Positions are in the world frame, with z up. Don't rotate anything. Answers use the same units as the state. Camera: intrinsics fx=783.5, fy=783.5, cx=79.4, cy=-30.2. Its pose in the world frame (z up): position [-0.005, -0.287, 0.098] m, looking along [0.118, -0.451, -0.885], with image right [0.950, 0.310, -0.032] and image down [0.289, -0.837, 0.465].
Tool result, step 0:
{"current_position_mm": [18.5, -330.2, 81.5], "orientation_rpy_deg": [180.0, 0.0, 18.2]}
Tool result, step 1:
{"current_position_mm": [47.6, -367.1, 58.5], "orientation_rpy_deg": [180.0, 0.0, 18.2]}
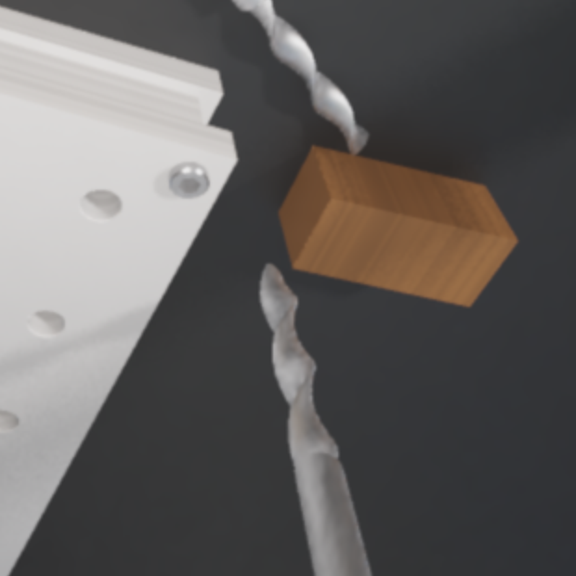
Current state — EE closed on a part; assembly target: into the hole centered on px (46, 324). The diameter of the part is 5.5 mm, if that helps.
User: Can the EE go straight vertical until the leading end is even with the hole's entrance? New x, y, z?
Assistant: [47.6, -367.1, 57.7]
